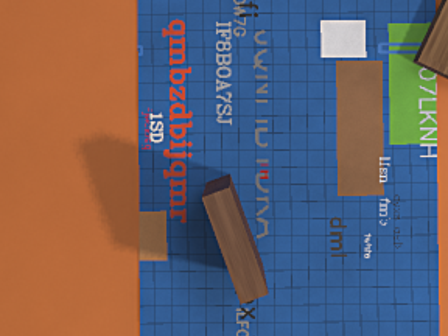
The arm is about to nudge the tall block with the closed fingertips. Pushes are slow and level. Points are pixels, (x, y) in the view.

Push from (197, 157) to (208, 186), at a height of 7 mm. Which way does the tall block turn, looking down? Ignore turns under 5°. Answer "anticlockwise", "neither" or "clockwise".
neither
